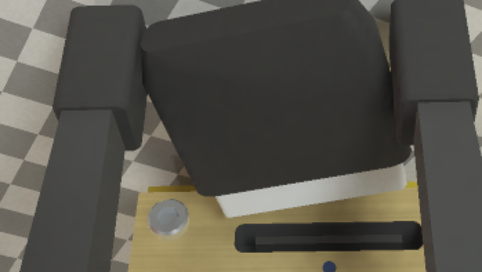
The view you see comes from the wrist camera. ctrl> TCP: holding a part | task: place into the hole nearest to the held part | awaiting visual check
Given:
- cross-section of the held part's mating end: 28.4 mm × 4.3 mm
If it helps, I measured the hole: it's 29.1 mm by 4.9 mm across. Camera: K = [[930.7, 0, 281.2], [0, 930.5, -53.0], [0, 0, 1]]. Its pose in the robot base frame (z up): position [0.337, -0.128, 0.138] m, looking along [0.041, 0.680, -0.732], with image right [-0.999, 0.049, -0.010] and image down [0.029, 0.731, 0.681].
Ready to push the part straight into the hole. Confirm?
No. Swing the part's tail end 13 deg to the right and 8 deg toward the viewer, pivoting on its leading end. Move the part 2 mm to the right and 3 mm toward the viewer. Then push it straight in.

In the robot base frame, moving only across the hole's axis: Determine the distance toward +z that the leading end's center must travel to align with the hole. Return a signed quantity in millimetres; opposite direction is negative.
3

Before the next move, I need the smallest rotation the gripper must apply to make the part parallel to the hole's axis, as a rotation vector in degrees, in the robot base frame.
[-8, 0, -13]

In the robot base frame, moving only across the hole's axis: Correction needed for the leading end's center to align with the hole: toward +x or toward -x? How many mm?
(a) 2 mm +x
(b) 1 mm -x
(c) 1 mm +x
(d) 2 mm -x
d

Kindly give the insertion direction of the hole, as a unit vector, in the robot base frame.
[0.00, 1.00, 0.00]

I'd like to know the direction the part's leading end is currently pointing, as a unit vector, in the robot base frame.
[-0.23, 0.96, 0.13]
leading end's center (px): (314, 193)
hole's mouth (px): (328, 236)
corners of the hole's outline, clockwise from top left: (235, 223), (421, 220), (424, 249), (233, 252)
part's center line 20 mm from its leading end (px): (277, 101)
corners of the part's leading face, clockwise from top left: (226, 197), (405, 167), (407, 189), (224, 219)
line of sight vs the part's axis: 42 deg
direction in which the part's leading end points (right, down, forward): [0.28, 0.79, 0.55]
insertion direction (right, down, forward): [0.05, 0.73, 0.68]

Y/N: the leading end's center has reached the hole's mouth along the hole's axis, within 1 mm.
no
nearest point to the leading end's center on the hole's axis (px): (327, 211)
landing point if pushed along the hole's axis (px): (315, 219)
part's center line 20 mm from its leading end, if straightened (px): (310, 113)
